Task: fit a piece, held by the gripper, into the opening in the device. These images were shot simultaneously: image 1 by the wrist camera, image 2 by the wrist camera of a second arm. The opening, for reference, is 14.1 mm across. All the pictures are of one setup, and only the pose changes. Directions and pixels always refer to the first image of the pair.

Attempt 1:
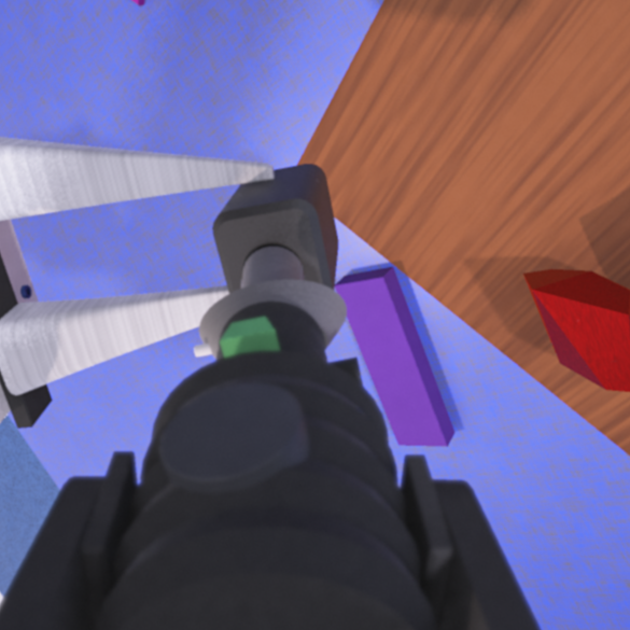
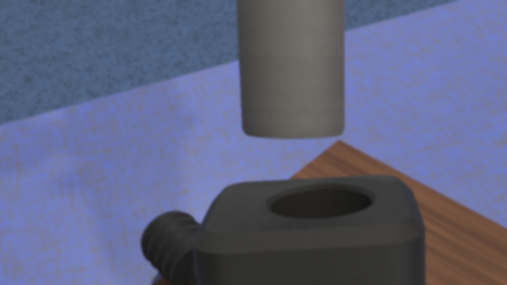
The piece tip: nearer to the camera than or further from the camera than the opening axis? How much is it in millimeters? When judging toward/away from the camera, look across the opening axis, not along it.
4 mm nearer
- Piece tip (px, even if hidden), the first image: (273,273)
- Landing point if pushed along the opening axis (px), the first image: (278,259)
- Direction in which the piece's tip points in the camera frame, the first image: [-0.01, -0.42, 0.91]
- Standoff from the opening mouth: 9 mm

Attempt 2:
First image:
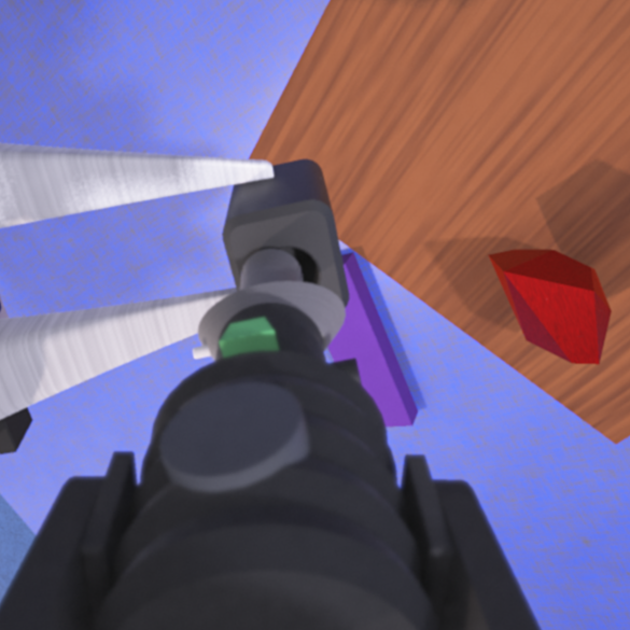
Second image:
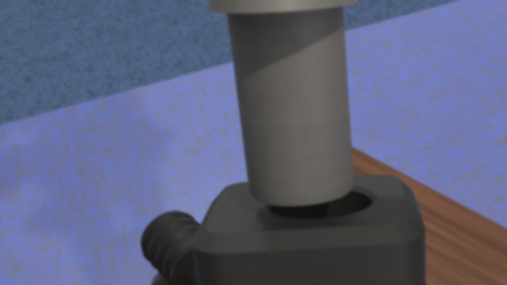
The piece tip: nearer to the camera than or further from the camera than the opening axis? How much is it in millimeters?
1 mm nearer
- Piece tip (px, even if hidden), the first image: (271,275)
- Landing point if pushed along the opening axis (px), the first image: (271,271)
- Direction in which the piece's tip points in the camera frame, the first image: [-0.02, -0.41, 0.91]
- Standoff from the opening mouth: 3 mm
